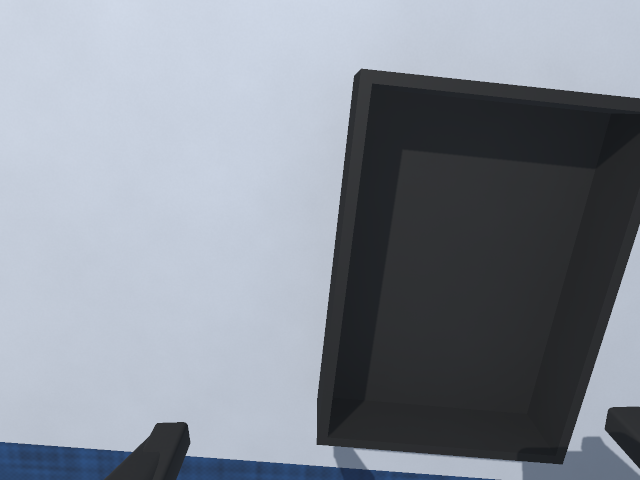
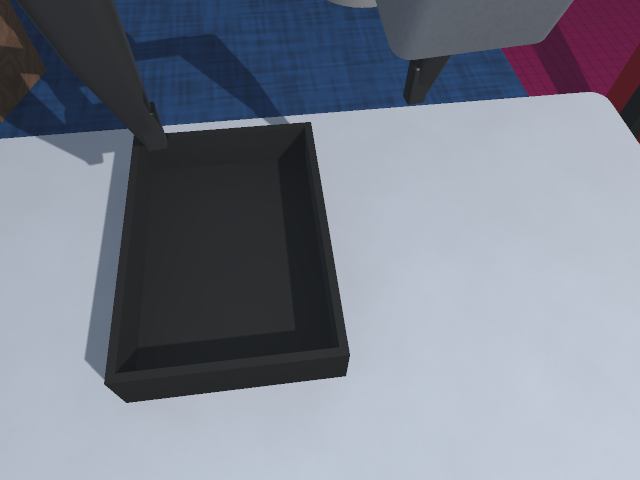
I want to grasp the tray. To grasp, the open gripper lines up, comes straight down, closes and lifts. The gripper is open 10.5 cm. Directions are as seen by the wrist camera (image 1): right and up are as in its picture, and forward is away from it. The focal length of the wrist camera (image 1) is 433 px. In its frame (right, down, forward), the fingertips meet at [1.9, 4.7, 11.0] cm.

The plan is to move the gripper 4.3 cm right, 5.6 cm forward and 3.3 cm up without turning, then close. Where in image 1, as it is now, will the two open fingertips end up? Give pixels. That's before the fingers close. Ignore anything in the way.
[345, 281] and [620, 270]

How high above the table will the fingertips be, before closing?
1.8 cm

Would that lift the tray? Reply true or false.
false

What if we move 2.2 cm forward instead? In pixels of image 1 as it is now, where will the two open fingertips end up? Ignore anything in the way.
[211, 400] and [556, 388]
